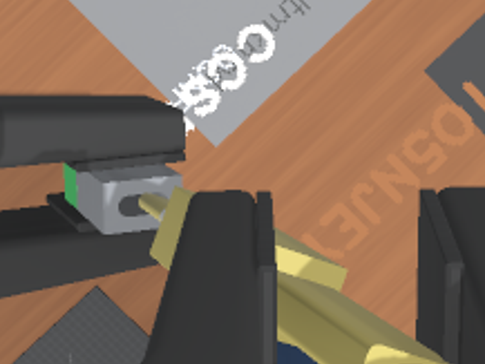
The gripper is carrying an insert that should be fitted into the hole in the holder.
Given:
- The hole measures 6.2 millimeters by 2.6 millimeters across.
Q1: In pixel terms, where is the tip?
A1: (160, 205)
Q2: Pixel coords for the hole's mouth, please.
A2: (143, 204)
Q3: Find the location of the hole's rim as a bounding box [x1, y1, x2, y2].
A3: [118, 192, 168, 216]
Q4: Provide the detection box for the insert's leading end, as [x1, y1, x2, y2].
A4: [138, 192, 183, 218]
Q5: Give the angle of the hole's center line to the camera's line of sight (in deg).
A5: 18 degrees
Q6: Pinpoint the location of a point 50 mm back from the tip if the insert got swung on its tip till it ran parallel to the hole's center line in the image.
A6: (327, 323)
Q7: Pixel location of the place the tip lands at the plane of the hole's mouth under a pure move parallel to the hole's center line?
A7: (143, 193)
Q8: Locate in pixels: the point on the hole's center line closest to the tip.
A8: (160, 217)
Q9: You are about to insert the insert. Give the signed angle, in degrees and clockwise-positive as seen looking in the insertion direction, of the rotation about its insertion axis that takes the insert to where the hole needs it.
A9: -24°
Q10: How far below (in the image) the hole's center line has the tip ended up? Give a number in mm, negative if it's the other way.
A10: -1.3
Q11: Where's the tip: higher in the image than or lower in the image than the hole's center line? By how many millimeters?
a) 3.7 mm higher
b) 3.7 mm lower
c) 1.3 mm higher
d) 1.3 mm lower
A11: c
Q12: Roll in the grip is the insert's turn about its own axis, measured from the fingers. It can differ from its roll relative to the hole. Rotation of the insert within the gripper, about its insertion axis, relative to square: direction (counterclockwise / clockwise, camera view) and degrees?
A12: clockwise, 22°
